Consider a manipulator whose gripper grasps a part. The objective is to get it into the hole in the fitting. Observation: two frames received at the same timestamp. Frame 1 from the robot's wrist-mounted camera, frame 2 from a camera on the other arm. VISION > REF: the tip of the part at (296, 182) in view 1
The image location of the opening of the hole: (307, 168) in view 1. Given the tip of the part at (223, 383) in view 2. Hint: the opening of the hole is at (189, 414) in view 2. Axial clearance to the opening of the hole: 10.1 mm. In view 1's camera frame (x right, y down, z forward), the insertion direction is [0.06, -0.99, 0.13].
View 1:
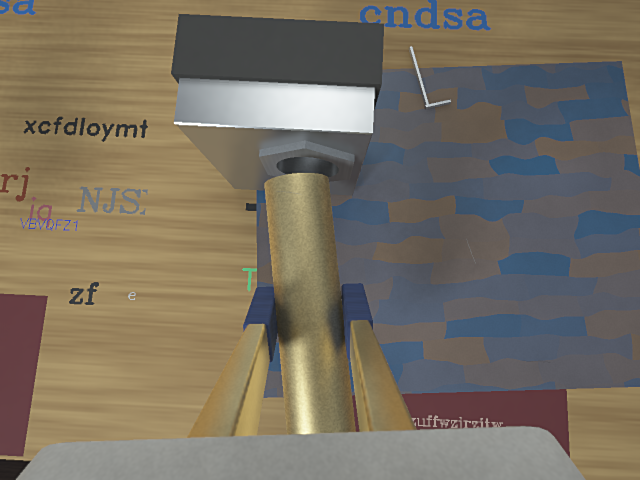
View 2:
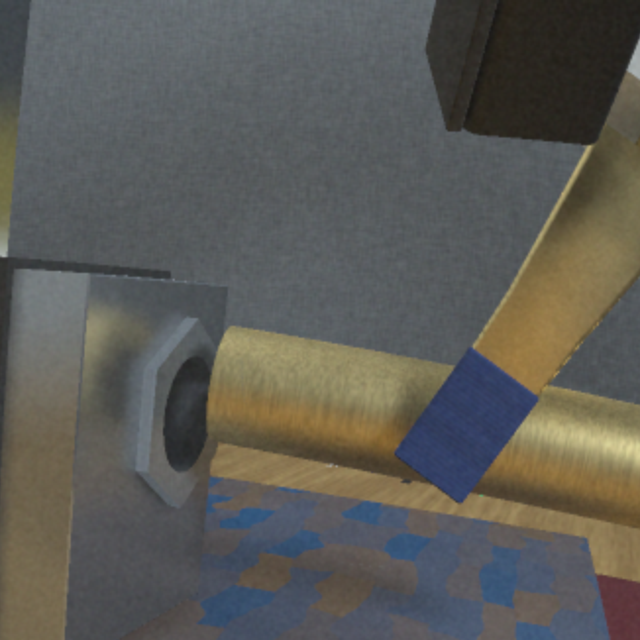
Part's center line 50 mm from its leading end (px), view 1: (307, 292)
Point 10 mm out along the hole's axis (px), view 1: (306, 188)
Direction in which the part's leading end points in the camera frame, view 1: [-0.10, -0.99, 0.08]
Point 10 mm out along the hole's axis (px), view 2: (224, 419)
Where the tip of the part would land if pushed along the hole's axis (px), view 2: (186, 378)
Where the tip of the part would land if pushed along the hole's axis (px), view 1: (298, 161)
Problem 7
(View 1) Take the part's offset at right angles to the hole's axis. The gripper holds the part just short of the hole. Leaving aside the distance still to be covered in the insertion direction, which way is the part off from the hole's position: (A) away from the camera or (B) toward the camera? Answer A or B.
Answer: B
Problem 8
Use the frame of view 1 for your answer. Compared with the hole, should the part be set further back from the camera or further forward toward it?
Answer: Further back
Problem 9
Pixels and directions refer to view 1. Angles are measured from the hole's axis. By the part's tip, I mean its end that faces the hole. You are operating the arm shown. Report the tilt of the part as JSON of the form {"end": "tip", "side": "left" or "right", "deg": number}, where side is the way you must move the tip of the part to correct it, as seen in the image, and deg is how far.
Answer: {"end": "tip", "side": "right", "deg": 10}
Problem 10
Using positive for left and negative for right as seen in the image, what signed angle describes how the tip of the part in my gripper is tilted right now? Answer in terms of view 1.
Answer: 10°
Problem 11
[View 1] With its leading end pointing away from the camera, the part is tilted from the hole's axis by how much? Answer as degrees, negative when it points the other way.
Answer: -2
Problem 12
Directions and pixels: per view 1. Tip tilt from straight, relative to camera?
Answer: 2° toward the camera.
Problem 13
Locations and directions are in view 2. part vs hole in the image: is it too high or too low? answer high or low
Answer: high
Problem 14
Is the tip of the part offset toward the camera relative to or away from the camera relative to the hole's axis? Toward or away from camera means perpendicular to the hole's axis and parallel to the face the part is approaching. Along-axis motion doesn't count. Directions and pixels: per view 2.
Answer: Toward
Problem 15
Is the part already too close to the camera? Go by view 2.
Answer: Yes
